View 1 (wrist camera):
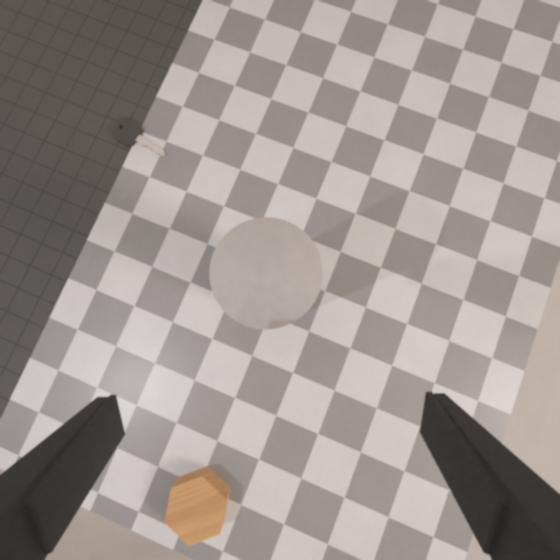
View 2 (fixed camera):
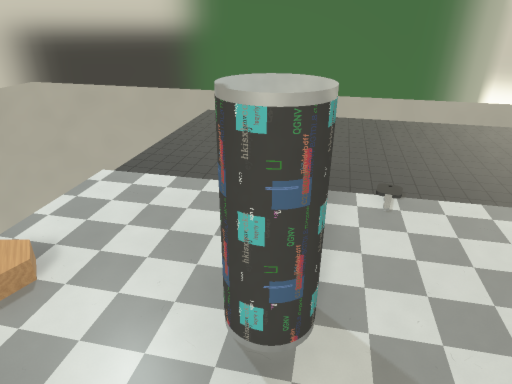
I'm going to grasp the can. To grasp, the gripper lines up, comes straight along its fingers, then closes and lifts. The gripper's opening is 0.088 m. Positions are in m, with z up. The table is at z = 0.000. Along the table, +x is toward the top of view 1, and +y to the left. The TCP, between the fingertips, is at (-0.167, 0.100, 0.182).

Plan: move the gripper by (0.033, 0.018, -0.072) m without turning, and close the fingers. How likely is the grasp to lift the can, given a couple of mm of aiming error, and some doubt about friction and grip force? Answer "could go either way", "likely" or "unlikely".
could go either way
